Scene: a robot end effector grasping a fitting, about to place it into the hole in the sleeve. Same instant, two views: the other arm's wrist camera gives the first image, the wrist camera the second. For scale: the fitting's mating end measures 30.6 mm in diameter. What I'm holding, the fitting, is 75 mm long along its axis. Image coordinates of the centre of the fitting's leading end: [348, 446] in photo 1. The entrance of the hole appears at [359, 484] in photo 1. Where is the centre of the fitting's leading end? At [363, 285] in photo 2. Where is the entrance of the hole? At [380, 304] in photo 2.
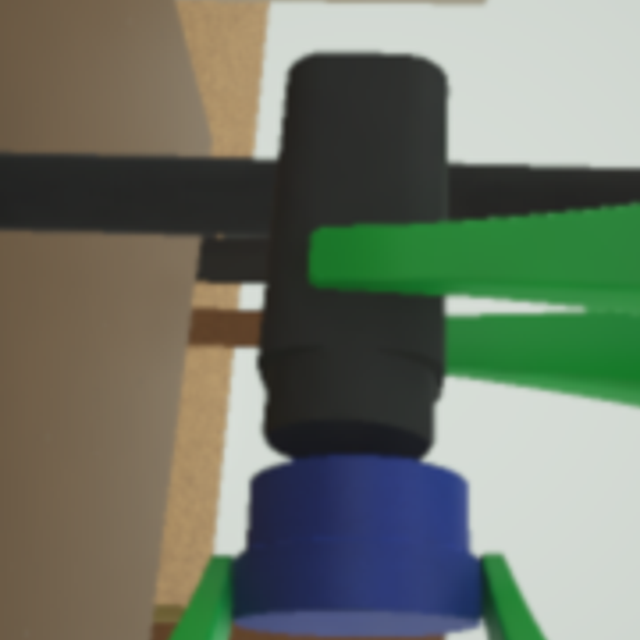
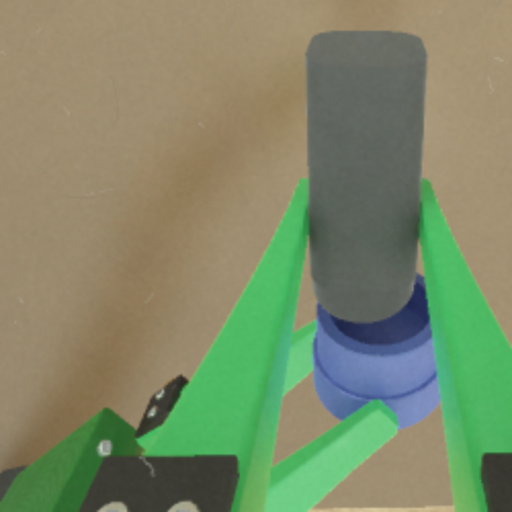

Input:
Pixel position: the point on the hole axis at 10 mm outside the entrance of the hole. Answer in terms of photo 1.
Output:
[360, 430]
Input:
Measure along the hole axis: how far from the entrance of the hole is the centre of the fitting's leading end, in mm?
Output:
5.4 mm
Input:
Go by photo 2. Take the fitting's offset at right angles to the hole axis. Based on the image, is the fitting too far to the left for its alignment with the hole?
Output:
Yes
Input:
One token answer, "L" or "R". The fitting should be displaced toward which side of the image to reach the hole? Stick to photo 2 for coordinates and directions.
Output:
R
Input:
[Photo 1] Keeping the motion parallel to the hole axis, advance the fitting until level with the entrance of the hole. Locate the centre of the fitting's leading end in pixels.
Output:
[347, 476]
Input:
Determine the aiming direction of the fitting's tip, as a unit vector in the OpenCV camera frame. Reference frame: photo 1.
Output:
[-0.04, 0.91, -0.42]
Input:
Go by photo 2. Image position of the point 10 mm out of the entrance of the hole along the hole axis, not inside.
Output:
[380, 276]
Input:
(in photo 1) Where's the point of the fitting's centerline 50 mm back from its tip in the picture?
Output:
[361, 203]
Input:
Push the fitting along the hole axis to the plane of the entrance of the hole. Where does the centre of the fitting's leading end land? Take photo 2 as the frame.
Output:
[363, 300]
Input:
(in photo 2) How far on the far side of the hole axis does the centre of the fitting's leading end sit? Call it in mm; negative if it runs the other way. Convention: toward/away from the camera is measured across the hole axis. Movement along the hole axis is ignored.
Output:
+1.9
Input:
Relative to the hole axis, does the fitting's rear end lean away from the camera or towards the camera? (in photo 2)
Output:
towards
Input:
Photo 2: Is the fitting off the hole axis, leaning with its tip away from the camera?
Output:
yes
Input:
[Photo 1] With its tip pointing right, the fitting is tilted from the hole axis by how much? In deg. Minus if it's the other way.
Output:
-1.9
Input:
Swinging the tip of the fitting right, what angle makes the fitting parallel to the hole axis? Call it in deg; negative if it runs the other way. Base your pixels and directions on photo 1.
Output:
+1.9
